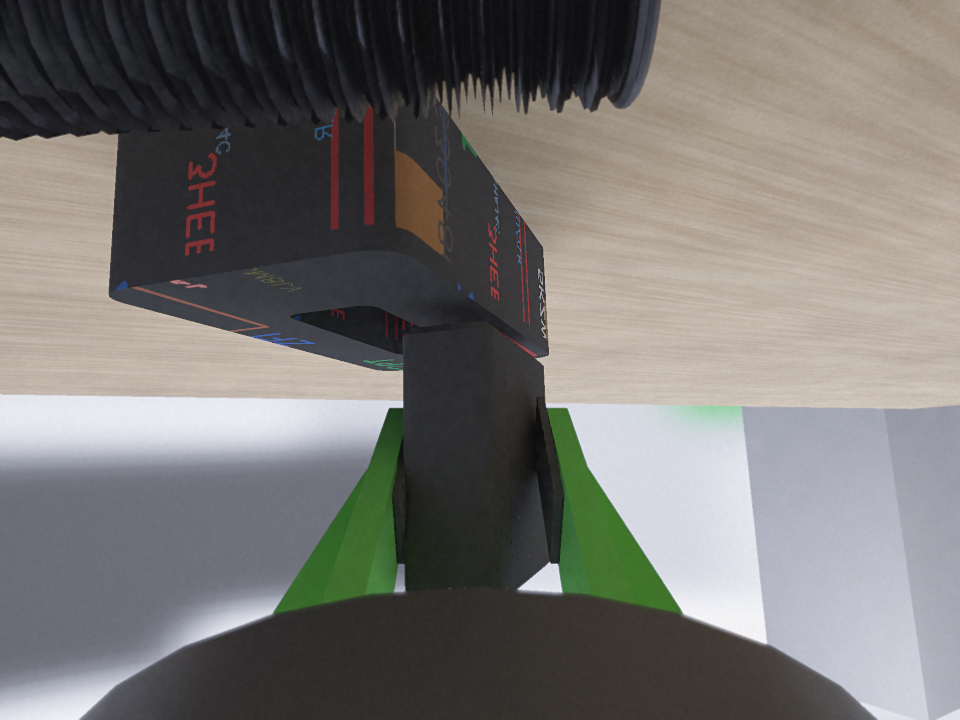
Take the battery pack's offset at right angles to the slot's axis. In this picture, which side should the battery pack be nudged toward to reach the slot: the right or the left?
It should be nudged toward the left.
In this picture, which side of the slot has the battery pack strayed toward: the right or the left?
It has strayed toward the right.
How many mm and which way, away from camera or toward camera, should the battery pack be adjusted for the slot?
6 mm away from the camera.
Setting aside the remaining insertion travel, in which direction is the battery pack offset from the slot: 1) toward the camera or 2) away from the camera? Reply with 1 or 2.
1
